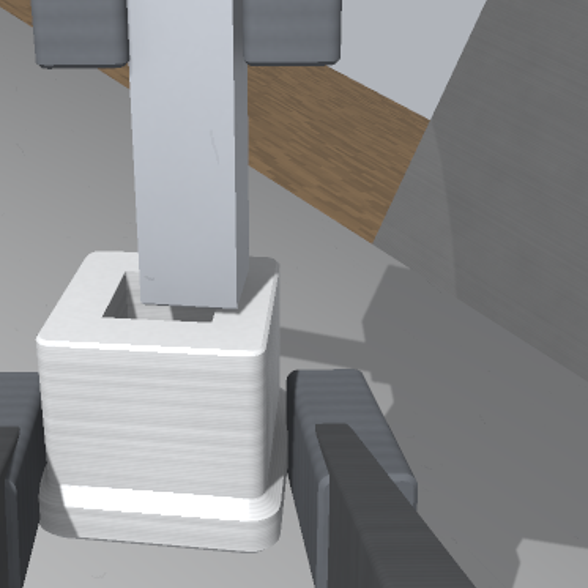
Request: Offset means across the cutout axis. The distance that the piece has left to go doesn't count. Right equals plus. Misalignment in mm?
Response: 3.4 mm
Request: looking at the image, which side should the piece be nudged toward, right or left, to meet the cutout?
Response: left
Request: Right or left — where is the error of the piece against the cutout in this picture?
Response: Right
